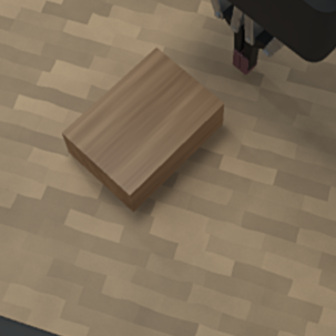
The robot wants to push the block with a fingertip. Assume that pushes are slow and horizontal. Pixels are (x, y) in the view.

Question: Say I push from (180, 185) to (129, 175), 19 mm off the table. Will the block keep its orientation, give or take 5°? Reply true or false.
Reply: false
